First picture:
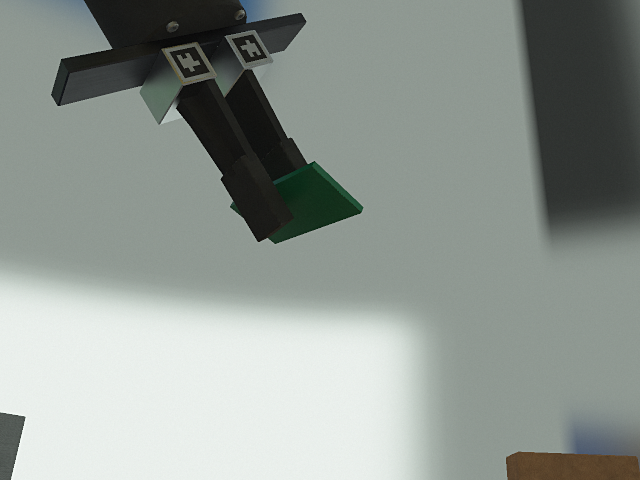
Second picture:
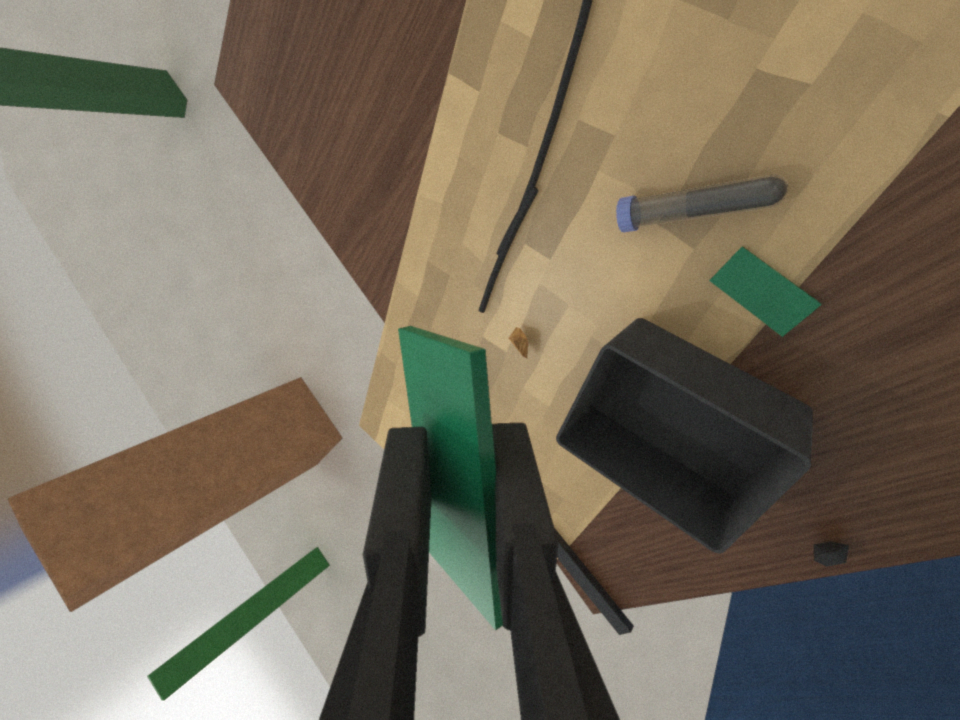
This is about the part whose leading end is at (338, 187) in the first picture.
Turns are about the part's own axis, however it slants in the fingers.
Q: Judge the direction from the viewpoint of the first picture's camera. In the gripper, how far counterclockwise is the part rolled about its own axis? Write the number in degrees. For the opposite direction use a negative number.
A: +30
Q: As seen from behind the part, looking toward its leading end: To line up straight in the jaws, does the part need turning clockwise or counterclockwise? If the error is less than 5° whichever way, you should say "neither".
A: Counterclockwise
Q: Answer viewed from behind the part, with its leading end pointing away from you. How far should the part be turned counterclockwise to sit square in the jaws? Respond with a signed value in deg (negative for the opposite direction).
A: +30
